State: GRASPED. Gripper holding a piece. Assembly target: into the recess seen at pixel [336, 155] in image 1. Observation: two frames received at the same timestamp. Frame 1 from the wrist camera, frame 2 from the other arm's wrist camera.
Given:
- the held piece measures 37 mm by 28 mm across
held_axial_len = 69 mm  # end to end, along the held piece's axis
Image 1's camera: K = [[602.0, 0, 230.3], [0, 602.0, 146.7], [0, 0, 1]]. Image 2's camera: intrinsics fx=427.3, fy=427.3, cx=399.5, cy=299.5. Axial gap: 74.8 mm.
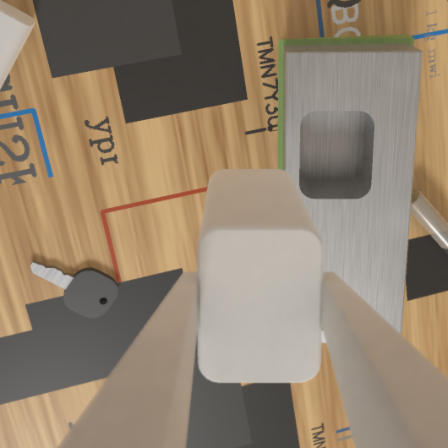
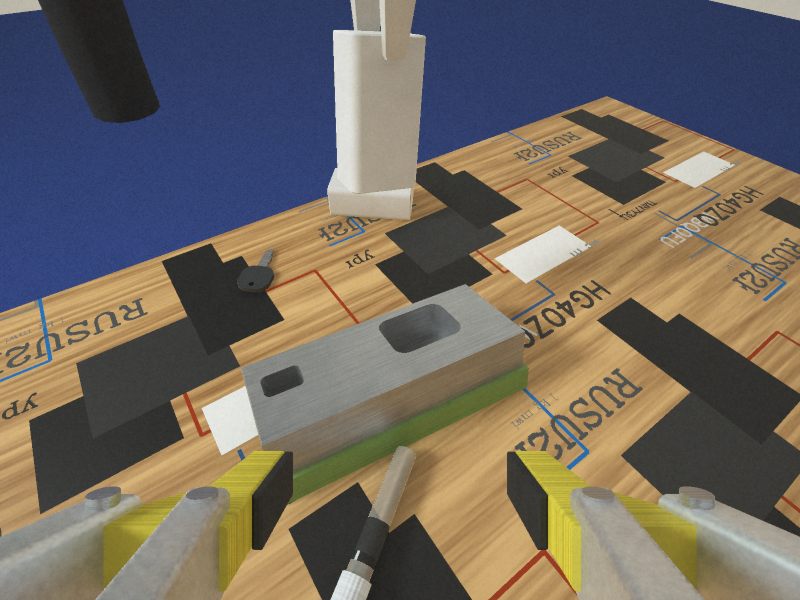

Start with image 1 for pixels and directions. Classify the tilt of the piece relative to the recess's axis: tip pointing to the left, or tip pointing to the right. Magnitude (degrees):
Left, 4°
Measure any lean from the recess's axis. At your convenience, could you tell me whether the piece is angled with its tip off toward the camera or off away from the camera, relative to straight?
Away
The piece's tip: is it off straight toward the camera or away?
Away, by 7°.
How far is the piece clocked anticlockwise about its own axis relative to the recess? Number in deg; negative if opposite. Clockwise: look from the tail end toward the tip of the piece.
-1
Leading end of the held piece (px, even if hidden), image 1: [250, 222]
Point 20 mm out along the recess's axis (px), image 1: [341, 170]
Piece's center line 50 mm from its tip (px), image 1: [256, 276]
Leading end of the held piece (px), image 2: [376, 182]
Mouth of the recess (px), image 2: [419, 326]
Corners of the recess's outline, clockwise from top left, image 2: [374, 324], [436, 301], [466, 329], [399, 356]
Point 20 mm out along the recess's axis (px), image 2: [416, 298]
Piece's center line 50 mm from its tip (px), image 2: [378, 79]
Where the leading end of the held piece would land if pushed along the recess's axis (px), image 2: [391, 296]
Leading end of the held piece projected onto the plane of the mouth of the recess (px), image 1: [254, 156]
